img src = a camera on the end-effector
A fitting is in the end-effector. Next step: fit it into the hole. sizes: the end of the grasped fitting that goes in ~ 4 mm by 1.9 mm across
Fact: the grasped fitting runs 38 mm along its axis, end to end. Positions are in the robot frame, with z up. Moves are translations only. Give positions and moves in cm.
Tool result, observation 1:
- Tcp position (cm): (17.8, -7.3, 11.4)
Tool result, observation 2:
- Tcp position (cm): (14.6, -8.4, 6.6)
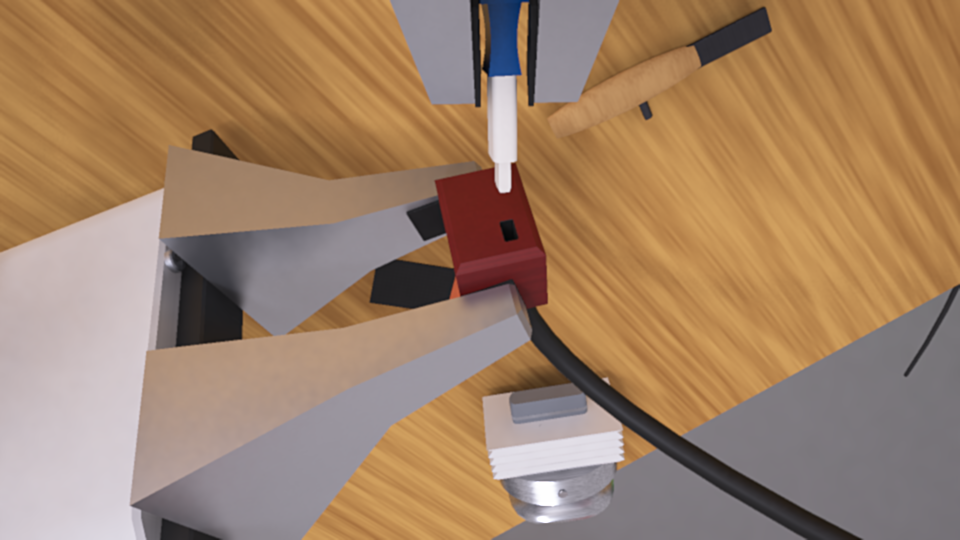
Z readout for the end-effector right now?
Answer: 6.6

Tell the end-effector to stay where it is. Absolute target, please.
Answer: (14.6, -8.4, 6.6)
